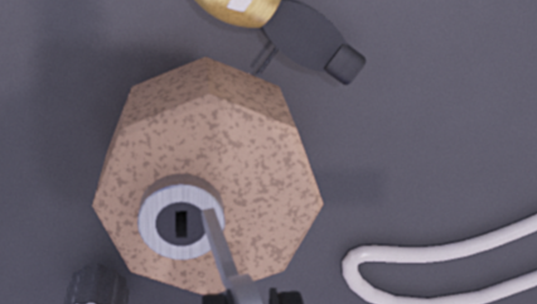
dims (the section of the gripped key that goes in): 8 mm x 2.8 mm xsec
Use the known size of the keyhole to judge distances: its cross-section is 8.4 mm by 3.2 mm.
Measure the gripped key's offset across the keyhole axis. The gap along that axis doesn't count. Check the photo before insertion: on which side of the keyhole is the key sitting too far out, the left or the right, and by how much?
The right, 6.7 mm

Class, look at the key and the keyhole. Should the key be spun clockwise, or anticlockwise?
clockwise

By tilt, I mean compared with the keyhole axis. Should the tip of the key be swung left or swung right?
It should be swung right.

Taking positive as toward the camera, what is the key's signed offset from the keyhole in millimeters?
+8.7 mm

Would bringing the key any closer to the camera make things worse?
Yes

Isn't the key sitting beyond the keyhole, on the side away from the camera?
No

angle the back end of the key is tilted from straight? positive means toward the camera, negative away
-2°

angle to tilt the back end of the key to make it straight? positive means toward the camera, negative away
+2°
